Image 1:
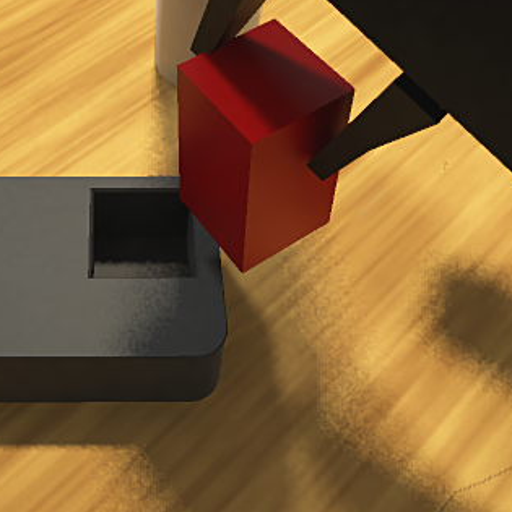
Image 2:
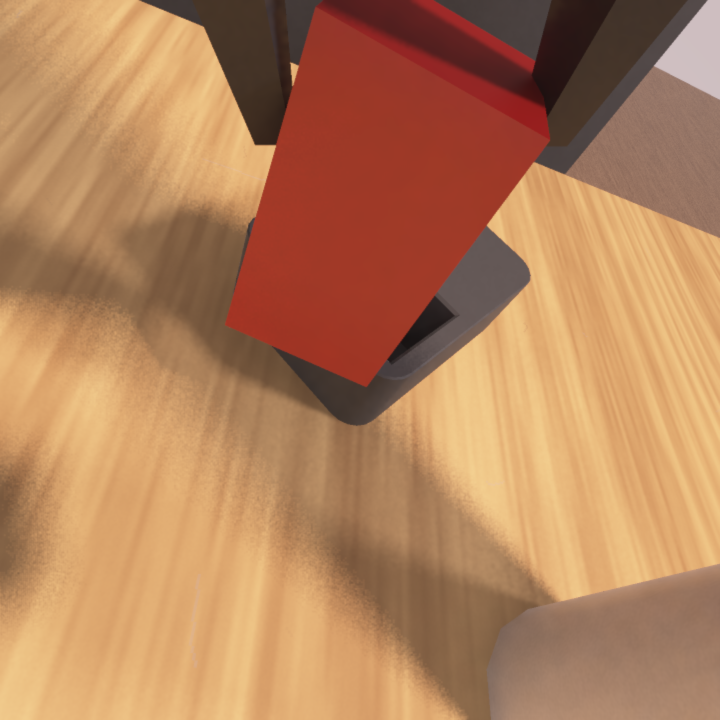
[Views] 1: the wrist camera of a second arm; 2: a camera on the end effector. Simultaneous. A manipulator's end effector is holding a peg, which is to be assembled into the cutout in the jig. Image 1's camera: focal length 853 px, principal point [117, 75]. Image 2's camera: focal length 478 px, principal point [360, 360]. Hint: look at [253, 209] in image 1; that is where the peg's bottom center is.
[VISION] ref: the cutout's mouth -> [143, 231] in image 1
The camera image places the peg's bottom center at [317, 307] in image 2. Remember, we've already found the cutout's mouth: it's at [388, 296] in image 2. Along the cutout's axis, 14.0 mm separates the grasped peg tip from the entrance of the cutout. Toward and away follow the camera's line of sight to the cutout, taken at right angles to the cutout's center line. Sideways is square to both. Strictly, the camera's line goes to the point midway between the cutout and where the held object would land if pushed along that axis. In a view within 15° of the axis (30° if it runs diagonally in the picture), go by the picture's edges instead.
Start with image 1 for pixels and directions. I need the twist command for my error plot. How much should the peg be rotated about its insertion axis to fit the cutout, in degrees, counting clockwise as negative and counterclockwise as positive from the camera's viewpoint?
-31°
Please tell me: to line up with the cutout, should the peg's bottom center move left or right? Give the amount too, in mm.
left, 34 mm
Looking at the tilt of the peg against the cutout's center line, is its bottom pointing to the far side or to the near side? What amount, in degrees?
far side, 1°
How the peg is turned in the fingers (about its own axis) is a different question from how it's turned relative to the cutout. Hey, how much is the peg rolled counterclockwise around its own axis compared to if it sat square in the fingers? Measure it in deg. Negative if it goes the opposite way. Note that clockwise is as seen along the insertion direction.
-14
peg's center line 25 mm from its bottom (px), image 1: [257, 160]
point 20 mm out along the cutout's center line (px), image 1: [144, 194]
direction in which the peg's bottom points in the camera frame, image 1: [0.07, 0.70, 0.72]
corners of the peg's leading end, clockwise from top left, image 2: [275, 238], [390, 293], [366, 387], [224, 325]
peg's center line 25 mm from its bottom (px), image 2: [356, 227]
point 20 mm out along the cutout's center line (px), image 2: [417, 250]
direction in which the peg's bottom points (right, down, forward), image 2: [-0.38, 0.57, 0.73]
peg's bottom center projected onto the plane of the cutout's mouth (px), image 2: [302, 340]
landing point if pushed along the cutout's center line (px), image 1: [248, 235]
